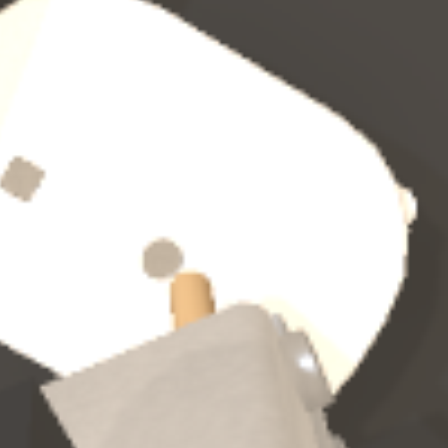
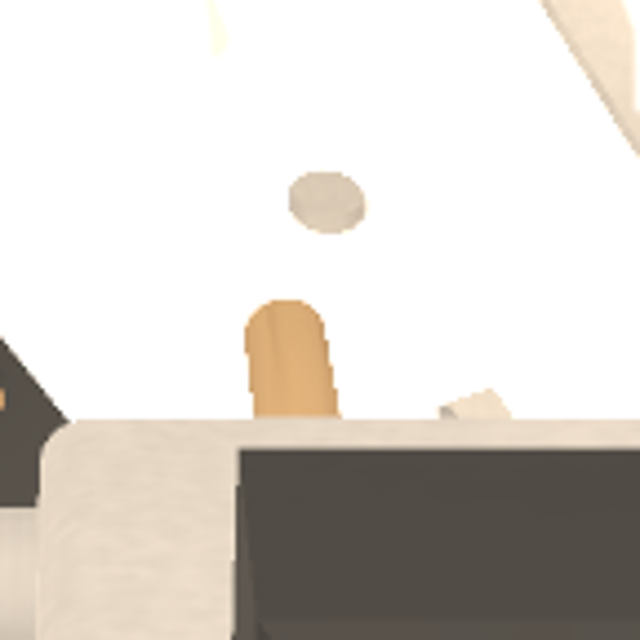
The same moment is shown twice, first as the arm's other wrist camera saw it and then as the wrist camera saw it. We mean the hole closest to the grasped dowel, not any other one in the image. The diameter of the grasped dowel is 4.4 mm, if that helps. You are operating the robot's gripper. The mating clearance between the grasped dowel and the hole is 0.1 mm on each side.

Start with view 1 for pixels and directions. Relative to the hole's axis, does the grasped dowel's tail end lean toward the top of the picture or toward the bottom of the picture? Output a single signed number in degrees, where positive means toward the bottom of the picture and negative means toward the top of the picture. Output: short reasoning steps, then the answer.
Leading end at (190, 289)
10 mm back along its center line: (197, 337)
If it were straight, that would be at (206, 309)
The difference has a component of 28.8 px toward the bottom of the picture
At about 10.37 px/mm, that's 28.8 / 10.37 = 2.8 mm
Its tail end leans asin(2.8 / 10) = 16° that way, so its leading end points toward the top of the picture
=> 16
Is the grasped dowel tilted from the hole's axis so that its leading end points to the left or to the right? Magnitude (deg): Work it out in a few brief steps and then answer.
Leading end at (190, 289)
10 mm back along its center line: (197, 337)
If it were straight, that would be at (206, 309)
The difference has a component of 7.9 px to the left
At about 10.51 px/mm, that's 7.9 / 10.51 = 0.8 mm
Its tail end leans asin(0.8 / 10) = 5° that way, so its leading end points to the right
=> Right, 5°
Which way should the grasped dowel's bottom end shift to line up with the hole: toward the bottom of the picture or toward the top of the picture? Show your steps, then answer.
Leading end at (190, 289), hole at (163, 260)
Gap along the axis ≈ 13.5 mm
Pushed straight in, it lands at (172, 266)
Its miss has a component of 6.8 px toward the bottom of the picture
Scale that way ≈ 8.97 px/mm
Offset = 6.8 / 8.97 = 0.8 mm
=> Up
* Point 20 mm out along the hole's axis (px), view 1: (189, 294)
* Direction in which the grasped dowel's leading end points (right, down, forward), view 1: [0.00, -0.44, 0.90]
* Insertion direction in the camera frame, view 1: [-0.08, -0.17, 0.98]
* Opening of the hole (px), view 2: (326, 203)
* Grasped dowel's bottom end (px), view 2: (284, 334)
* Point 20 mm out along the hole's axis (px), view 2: (278, 431)
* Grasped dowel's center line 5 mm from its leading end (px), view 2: (291, 378)
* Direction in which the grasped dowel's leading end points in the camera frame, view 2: [0.00, -0.44, 0.90]
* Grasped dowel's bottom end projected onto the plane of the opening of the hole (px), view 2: (316, 186)
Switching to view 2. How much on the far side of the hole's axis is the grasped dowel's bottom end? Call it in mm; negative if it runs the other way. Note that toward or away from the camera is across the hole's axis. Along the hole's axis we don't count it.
-1.1
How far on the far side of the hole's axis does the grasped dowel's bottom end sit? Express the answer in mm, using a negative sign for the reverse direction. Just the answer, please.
-1.1
